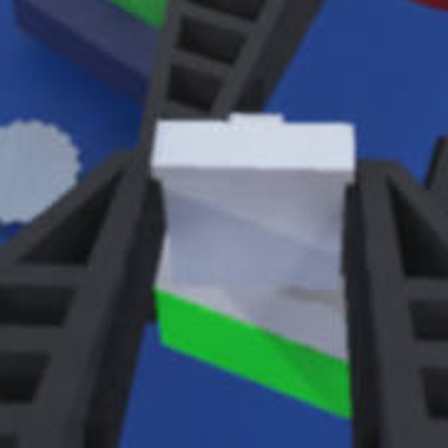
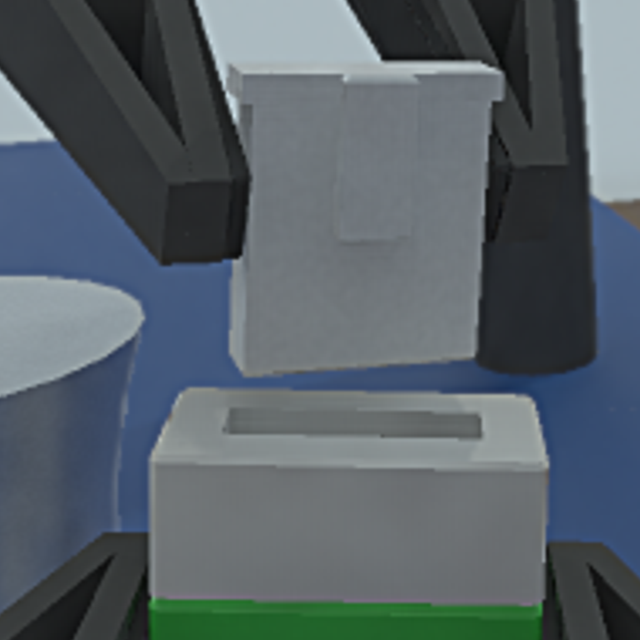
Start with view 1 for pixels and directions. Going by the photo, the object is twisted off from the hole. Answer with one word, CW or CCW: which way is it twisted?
CCW
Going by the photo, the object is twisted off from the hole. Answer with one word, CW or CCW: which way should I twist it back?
CW
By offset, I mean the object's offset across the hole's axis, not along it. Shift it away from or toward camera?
Away
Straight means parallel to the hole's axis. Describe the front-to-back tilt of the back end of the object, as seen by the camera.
Leaning away from the camera
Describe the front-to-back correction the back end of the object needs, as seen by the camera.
Leaning toward the camera
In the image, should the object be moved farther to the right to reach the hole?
Yes
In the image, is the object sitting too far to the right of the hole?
No
